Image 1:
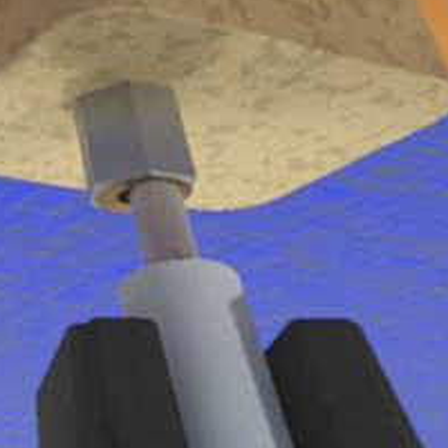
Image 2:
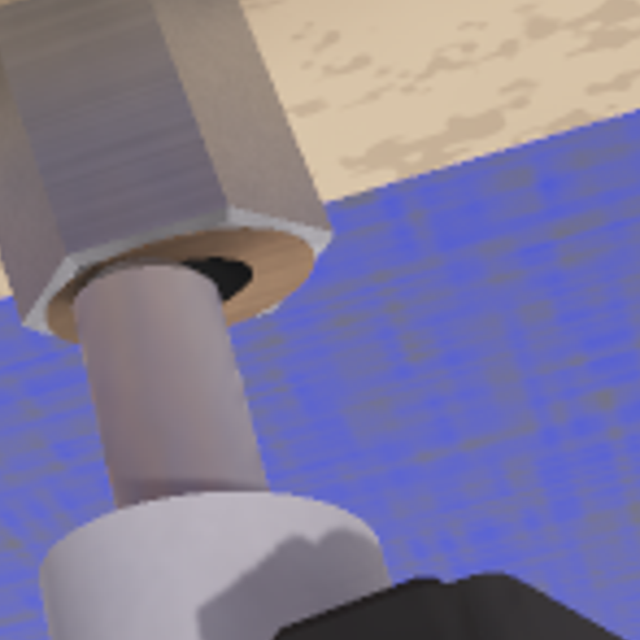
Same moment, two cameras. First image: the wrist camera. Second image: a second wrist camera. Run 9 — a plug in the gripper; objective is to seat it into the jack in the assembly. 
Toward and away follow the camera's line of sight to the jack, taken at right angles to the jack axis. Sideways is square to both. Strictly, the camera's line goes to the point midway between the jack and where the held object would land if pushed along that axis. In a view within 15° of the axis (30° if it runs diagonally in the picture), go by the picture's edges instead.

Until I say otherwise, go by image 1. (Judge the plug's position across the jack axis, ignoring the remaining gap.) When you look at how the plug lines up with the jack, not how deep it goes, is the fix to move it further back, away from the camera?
Yes
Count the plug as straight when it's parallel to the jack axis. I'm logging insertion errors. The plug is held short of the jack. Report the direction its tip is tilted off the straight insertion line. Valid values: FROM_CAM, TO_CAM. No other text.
FROM_CAM
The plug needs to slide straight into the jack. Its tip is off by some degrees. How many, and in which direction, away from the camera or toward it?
9.3 degrees, away from the camera.
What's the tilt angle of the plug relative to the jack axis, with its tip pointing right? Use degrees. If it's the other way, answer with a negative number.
-1.5
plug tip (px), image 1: (152,188)
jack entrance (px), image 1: (142,195)
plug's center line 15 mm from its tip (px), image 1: (189,328)
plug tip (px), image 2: (140,282)
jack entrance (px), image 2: (179,289)
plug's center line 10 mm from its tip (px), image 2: (201,539)
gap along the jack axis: 0 mm
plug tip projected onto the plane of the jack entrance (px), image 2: (136,271)
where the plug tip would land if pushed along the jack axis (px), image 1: (151,184)
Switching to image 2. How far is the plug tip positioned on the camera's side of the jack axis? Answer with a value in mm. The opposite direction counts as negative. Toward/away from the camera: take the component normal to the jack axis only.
+3
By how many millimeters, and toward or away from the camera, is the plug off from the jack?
3 mm toward the camera.
